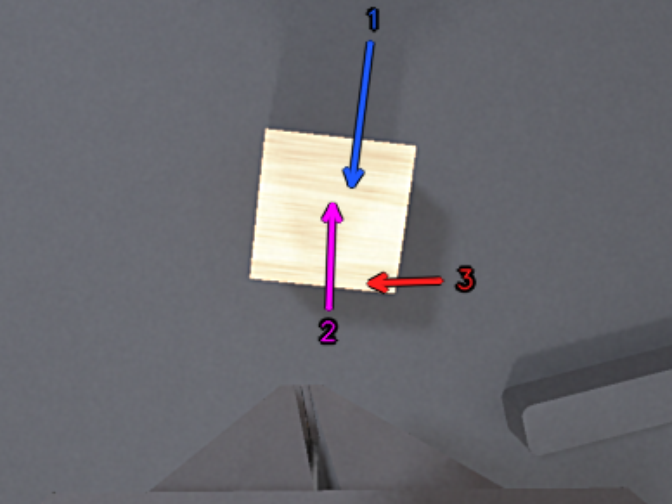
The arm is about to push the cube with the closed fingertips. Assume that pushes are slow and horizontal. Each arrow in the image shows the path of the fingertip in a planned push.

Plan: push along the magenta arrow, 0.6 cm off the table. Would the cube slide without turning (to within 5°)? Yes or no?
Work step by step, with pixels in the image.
The push goes from (329, 308) to (332, 205).
In the image, it goes mostly up.
The center of mass is at (323, 208). Projected to the push's height, it's at (318, 205).
The push's line passes right of the center of mass.
Pushing up, right of the center of mass, turns it counterclockwise.
Answer: No
